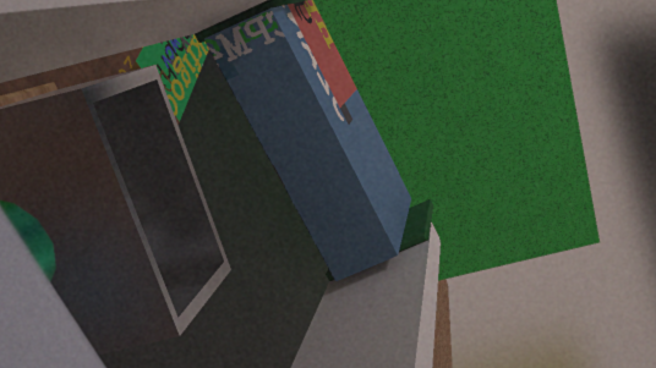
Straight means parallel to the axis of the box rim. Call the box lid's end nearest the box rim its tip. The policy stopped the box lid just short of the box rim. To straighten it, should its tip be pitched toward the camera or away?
Its tip should be pitched toward the camera.
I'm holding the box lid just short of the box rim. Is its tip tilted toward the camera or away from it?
Away from the camera.
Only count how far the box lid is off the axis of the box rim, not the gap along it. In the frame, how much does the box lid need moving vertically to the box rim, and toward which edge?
3.6 mm, toward the bottom edge
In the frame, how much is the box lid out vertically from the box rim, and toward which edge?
3.6 mm, toward the top edge
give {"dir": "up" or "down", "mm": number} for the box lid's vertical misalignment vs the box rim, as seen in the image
{"dir": "up", "mm": 3.6}
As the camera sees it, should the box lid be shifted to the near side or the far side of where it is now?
the near side
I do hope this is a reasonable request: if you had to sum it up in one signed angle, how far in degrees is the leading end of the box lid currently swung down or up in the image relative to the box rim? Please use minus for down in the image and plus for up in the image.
-10°
